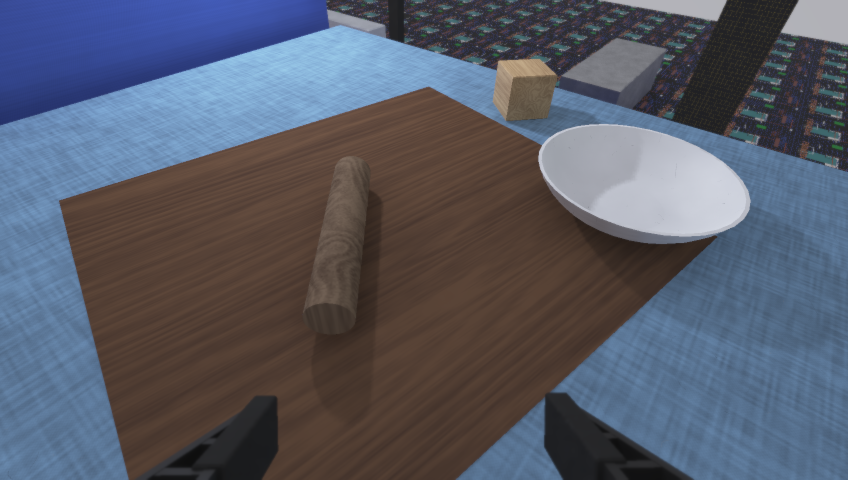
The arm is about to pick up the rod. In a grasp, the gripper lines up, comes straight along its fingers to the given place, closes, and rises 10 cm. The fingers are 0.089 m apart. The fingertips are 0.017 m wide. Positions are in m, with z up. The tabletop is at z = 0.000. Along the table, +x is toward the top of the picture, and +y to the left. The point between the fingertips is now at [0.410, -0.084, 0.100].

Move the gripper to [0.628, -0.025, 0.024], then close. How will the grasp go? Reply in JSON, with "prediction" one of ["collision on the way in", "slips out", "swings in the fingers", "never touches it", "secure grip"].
{"prediction": "secure grip"}

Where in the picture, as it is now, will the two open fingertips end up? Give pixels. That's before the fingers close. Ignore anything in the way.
[296, 200] and [401, 201]
